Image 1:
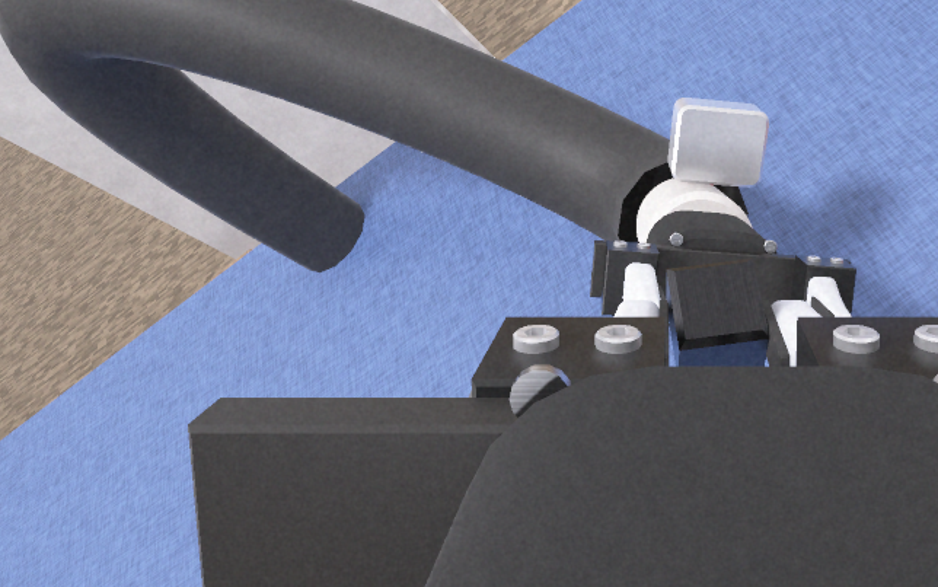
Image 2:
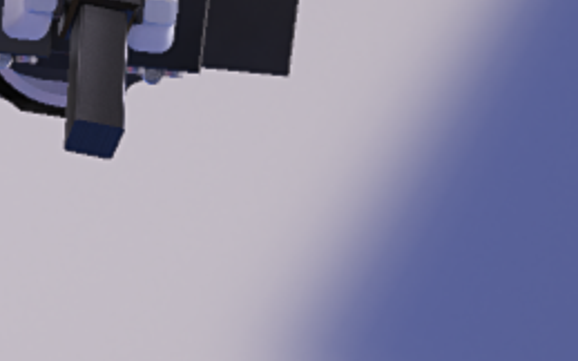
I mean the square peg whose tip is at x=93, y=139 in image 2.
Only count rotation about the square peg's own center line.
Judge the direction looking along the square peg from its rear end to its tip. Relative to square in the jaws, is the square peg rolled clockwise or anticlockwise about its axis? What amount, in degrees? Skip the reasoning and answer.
8° anticlockwise
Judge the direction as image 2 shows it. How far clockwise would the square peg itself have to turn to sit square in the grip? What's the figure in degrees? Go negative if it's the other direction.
-8
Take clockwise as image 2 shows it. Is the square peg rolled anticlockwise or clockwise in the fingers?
clockwise
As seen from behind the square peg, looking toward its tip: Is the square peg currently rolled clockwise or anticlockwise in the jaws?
anticlockwise
